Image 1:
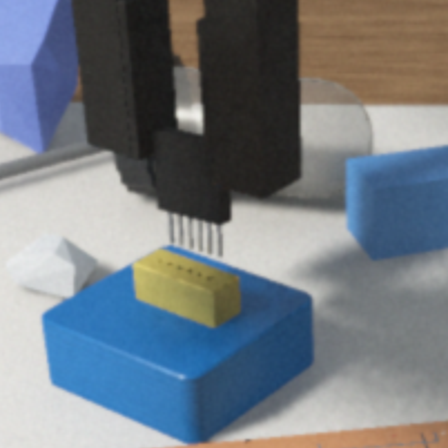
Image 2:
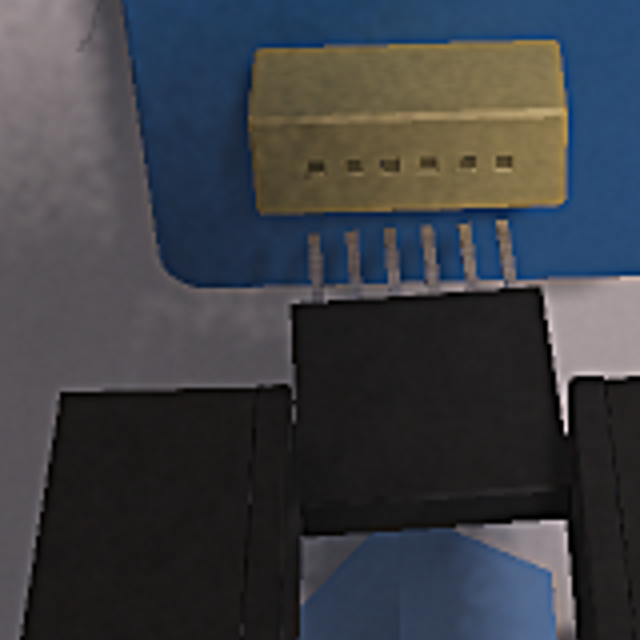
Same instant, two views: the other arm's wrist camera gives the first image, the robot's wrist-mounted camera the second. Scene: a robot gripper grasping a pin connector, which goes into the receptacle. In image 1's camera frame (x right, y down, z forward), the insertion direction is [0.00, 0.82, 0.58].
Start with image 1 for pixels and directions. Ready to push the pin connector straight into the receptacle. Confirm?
No. Swing the pin connector's tail end 6 deg to the near side, pivoting on its tip. Move the pin connector 2.3 mm left and 2.2 mm to the near side. Then guide it straight in.
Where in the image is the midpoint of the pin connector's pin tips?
(195, 249)
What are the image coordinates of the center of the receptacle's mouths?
(185, 269)
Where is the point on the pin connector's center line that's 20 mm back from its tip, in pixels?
(191, 151)
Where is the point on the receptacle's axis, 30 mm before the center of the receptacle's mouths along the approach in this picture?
(174, 125)
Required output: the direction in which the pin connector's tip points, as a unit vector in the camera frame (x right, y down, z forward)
[-0.01, 0.88, 0.48]
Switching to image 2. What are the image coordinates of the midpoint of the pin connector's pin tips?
(408, 231)
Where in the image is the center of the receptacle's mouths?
(409, 166)
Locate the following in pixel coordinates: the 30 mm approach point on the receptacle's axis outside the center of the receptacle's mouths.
(416, 504)
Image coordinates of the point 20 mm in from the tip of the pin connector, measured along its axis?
(432, 470)
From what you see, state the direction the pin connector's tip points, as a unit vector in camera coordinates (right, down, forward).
[-0.06, -0.74, 0.68]
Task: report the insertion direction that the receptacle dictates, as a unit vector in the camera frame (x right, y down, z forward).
[0.00, -0.67, 0.74]
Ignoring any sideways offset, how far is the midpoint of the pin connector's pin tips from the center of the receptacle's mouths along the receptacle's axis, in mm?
3.0 mm
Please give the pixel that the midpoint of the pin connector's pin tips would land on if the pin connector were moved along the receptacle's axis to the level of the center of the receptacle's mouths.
(407, 202)
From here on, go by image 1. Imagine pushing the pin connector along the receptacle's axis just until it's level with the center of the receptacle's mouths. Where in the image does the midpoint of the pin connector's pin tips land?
(196, 263)
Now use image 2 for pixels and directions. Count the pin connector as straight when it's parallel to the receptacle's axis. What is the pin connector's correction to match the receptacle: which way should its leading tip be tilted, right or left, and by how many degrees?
Right, 3 degrees
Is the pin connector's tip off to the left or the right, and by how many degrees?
The left, 3°
